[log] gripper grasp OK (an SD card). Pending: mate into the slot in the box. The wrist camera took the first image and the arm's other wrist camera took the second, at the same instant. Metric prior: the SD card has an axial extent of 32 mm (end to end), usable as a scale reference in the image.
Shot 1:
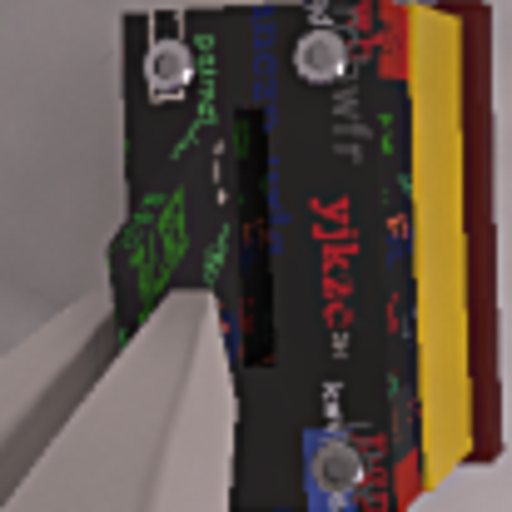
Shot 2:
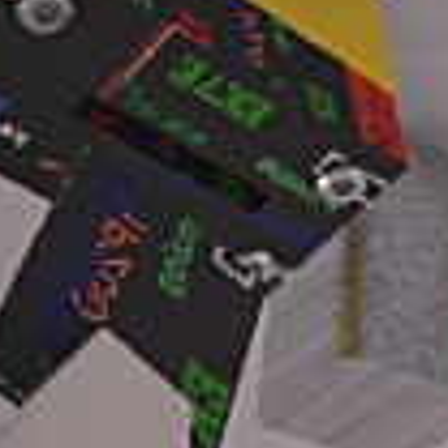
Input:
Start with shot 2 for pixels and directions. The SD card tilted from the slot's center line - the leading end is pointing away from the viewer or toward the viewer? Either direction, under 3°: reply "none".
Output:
away
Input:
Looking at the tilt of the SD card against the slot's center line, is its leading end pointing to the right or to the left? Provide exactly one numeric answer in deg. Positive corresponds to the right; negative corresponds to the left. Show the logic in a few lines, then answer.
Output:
Leading end at [176, 219]
10 mm back along its center line: [150, 282]
If it were straight, that would be at [181, 289]
The difference has a component of 30.5 px to the left
At about 10.35 px/mm, that's 30.5 / 10.35 = 2.9 mm
Its tail end leans asin(2.9 / 10) = 17° that way, so its leading end points to the right
=> 17
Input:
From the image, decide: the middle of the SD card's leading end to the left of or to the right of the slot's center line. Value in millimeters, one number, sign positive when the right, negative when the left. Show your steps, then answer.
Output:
Leading end at [176, 219], slot at [174, 155]
Gap along the axis ≈ 10.2 mm
Pushed straight in, it lands at [172, 154]
Its miss has a component of 1.4 px to the left
Scale that way ≈ 9.36 px/mm
Offset = 1.4 / 9.36 = 0.1 mm
=> -0.1
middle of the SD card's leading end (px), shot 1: [219, 248]
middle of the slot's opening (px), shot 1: [254, 238]
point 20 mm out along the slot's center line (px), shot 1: [182, 254]
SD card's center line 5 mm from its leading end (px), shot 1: [208, 269]
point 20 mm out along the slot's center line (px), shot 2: [182, 289]
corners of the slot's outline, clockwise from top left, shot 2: [87, 92], [273, 196], [254, 214], [68, 113]
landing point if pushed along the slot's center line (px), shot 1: [253, 241]
